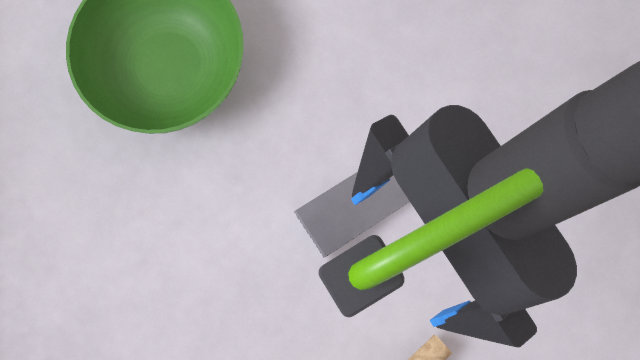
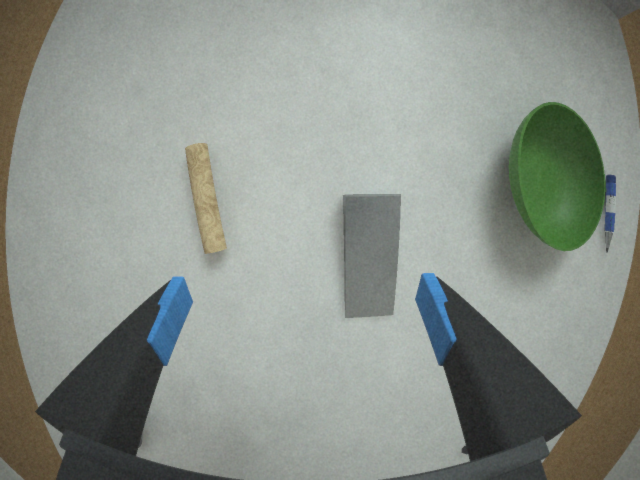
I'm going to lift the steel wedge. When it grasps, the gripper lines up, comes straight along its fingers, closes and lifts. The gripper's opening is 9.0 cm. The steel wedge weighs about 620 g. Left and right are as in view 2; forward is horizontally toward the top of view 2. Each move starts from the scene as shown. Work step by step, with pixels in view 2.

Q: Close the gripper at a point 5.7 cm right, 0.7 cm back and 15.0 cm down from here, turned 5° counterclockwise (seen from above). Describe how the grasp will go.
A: Open fingertips: (324, 254) and (420, 243)
Their height above the table: 1.2 cm
Way in: clear.
The fingers overlap it by 0.5 cm from their tips.
Width at the pads: 4.9 cm
Once gripped, the pads press on it head-on.
Weight: about 620 g
Center of mass: (371, 242)
The pads can hold that.
Answer: It's held firmly, and lifts cleanly.

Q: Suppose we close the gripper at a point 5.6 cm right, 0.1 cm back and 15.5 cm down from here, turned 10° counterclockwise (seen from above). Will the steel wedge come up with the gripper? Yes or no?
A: Open fingertips: (323, 250) and (416, 232)
Their height above the table: 0.7 cm
Way in: clear.
The fingers overlap it by 1.1 cm from their tips.
Width at the pads: 5.1 cm
Once gripped, the pads press on it about 10° from head-on.
Weight: about 620 g
Center of mass: (371, 242)
The pads can hold that.
Answer: Yes

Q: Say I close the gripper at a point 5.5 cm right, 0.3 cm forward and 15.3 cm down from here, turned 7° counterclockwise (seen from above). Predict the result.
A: Open fingertips: (321, 243) and (416, 229)
Their height above the table: 0.9 cm
Way in: clear.
The fingers overlap it by 1.1 cm from their tips.
Width at the pads: 5.0 cm
Once gripped, the pads press on it about 5° from head-on.
Weight: about 620 g
Center of mass: (371, 242)
The pads can hold that.
Answer: It's held firmly, and lifts cleanly.

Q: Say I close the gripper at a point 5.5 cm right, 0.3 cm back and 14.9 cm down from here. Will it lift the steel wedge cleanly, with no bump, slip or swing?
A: Open fingertips: (321, 245) and (418, 243)
Their height above the table: 1.3 cm
Way in: clear.
The fingers overlap it by 0.5 cm from their tips.
Width at the pads: 4.8 cm
Once gripped, the pads press on it head-on.
Weight: about 620 g
Center of mass: (371, 242)
The pads can hold that.
Answer: Yes.

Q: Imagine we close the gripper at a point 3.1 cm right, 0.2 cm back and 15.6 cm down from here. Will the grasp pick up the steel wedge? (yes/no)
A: Open fingertips: (295, 243) and (392, 241)
Their height above the table: 0.6 cm
Way in: a finger hits the steel wedge at (395, 254).
Answer: no
